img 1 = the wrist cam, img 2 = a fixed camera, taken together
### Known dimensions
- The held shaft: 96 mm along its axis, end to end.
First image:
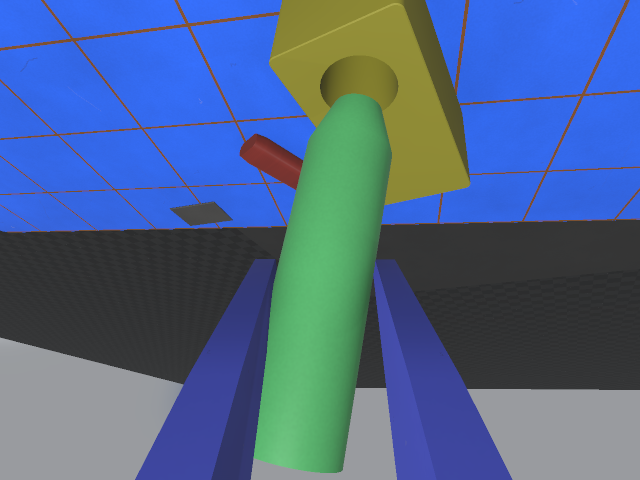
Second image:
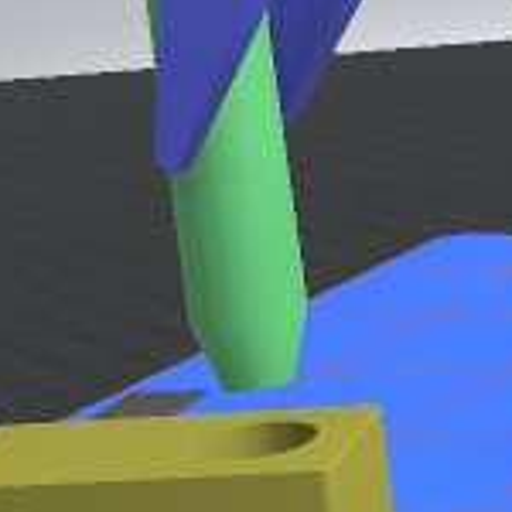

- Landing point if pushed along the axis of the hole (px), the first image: [359, 83]
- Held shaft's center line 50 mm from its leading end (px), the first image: [326, 265]
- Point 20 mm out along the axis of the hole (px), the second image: [246, 345]
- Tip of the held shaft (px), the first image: [357, 110]
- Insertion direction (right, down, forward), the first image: [0.08, -0.87, 0.48]
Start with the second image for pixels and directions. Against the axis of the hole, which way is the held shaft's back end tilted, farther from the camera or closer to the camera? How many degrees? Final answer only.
Farther, 11°
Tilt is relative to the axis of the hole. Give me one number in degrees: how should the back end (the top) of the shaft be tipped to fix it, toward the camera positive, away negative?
+11°
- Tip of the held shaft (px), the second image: [258, 386]
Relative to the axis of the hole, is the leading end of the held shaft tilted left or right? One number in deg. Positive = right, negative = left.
1
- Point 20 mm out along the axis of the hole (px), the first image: [356, 135]
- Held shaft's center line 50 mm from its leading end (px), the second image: [225, 146]
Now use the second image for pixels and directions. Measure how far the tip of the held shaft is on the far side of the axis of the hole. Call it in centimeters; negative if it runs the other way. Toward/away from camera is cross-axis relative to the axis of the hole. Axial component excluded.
-0.15
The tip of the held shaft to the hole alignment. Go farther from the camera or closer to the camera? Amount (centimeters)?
Farther, 0.15 cm
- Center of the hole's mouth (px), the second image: [258, 439]
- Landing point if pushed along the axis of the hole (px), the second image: [265, 440]
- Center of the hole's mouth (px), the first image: [358, 88]
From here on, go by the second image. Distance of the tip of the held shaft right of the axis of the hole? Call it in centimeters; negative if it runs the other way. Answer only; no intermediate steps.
0.14
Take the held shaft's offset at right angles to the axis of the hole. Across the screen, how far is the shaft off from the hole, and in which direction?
1.4 mm to the right
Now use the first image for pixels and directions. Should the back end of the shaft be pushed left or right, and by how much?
Right, 7°
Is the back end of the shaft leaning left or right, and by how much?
Left, 7°
